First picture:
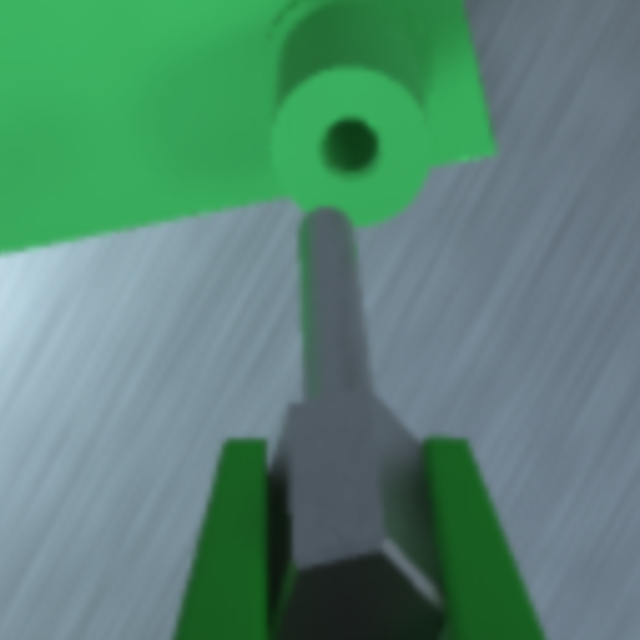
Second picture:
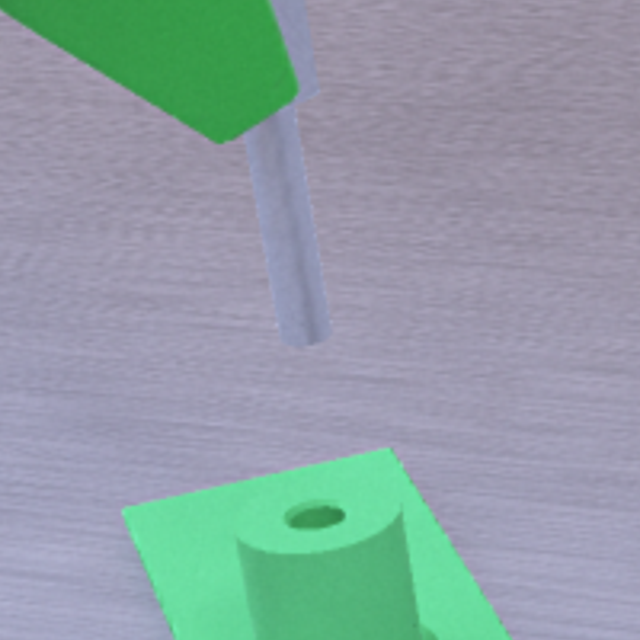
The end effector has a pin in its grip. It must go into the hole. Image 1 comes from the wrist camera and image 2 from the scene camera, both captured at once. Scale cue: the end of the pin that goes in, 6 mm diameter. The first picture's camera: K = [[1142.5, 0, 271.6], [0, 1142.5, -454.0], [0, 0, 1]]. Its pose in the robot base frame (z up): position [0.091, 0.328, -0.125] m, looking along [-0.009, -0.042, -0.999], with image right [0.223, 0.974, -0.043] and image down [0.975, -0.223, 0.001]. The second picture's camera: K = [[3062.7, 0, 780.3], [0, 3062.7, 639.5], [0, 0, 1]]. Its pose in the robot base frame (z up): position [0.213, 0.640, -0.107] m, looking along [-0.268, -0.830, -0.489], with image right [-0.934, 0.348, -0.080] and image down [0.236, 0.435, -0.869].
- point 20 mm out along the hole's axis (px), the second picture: (290, 358)
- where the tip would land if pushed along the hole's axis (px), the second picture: (334, 500)
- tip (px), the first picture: (326, 235)
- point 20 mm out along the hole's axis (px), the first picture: (355, 247)

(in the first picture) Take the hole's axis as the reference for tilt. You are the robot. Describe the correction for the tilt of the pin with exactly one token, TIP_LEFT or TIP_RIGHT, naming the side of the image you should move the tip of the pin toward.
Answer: TIP_RIGHT

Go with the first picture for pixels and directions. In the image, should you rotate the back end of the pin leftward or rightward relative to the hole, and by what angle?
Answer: Leftward, 2°
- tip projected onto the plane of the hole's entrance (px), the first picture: (325, 130)

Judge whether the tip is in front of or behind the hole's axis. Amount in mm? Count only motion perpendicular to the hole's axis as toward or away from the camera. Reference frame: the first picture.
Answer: in front, 2.1 mm
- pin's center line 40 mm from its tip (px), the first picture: (353, 582)
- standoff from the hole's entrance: 21.4 mm
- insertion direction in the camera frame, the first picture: [0.04, 0.00, 1.00]
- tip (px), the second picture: (306, 335)
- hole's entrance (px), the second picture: (317, 514)
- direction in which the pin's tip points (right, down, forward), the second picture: [0.07, 0.85, 0.52]
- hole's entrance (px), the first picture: (350, 147)
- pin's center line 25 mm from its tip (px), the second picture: (271, 132)

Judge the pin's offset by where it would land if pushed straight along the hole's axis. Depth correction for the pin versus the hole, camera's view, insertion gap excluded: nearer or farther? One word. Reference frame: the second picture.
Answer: nearer
